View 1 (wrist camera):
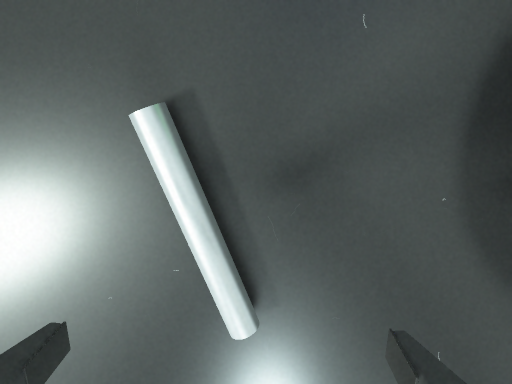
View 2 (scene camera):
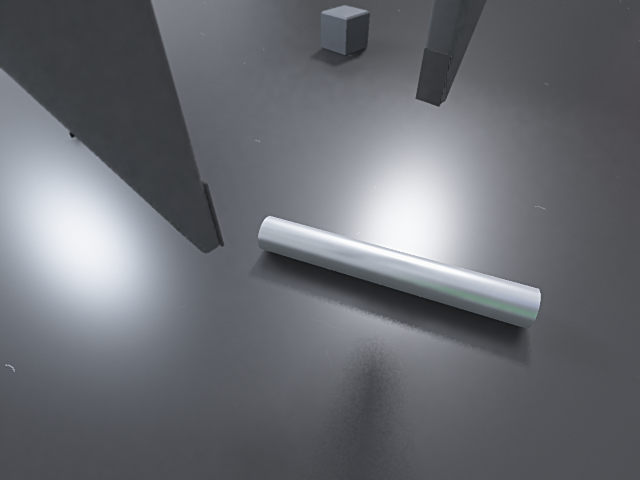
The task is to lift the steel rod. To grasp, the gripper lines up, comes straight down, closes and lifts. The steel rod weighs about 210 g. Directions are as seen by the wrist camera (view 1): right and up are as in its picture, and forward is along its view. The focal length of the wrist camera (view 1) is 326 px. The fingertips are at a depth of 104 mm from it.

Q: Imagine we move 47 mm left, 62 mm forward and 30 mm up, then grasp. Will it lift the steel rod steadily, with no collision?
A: Yes.

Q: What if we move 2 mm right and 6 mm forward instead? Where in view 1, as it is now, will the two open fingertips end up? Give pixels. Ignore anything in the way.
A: (83, 326) and (384, 333)
